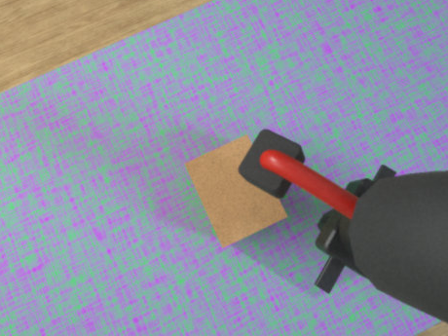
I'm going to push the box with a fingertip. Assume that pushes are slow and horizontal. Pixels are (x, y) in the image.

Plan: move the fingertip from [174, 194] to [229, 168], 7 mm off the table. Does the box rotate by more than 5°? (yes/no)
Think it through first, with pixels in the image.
In the image, it goes mostly right.
The center of mass is at [234, 191].
The push's line passes above the center of mass.
Pushing right, above the center of mass, turns it clockwise.
Answer: yes
